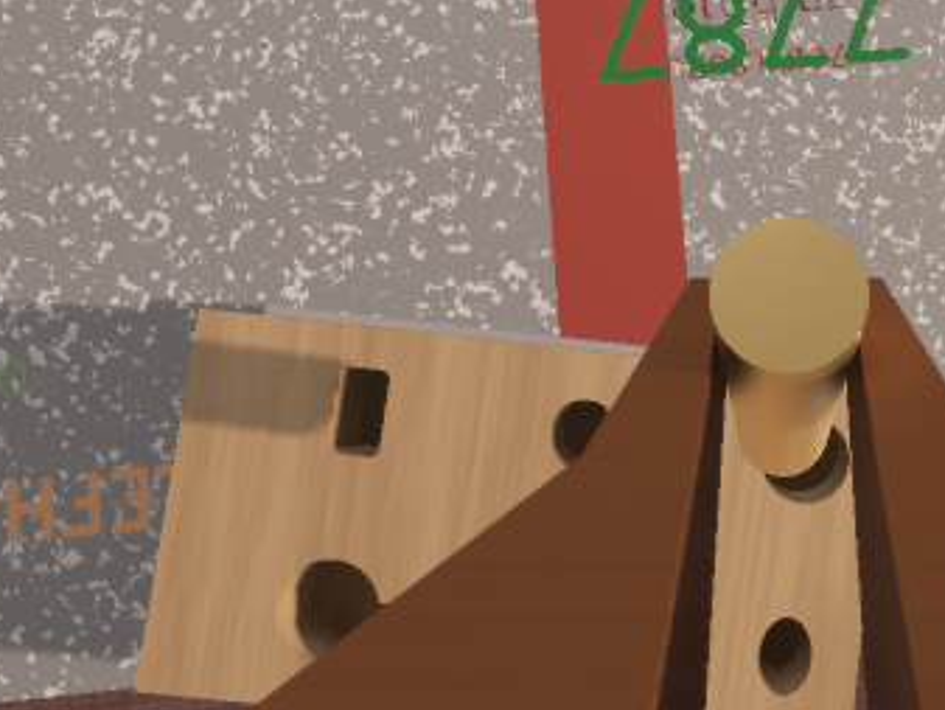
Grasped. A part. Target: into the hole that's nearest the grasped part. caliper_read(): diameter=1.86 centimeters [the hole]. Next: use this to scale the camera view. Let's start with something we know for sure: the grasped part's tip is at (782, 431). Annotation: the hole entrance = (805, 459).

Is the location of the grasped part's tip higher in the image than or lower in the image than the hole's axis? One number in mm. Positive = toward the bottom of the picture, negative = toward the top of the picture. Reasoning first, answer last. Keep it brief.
Tip at (782, 431), hole at (805, 459)
Gap along the axis ≈ 43.4 mm
Pushed straight in, it lands at (771, 418)
Its miss has a component of 40.6 px toward the top of the picture
Scale that way ≈ 4.81 px/mm
Offset = 40.6 / 4.81 = 8.4 mm
So: -8.4
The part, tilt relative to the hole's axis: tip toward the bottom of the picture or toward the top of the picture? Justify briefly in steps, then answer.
Tip at (782, 431)
50 mm back along its center line: (785, 380)
If it were straight, that would be at (802, 453)
The difference has a component of 72.6 px toward the top of the picture
At about 7.5 px/mm, that's 72.6 / 7.5 = 9.7 mm
Its back end leans asin(9.7 / 50) = 11° that way, so its tip points toward the bottom of the picture
So: down
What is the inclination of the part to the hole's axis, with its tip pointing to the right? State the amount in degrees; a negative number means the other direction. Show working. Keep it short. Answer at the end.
Tip at (782, 431)
50 mm back along its center line: (785, 380)
If it were straight, that would be at (802, 453)
The difference has a component of 16.6 px to the left
At about 7.39 px/mm, that's 16.6 / 7.39 = 2.2 mm
Its back end leans asin(2.2 / 50) = 3° that way, so its tip points to the right
So: 3
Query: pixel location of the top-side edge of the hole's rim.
(805, 414)
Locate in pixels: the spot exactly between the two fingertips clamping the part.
(786, 333)
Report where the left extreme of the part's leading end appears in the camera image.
(737, 431)
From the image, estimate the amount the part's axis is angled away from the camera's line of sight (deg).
8
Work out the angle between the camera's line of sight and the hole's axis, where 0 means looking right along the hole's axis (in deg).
6
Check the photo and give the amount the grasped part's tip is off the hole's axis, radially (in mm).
11.1
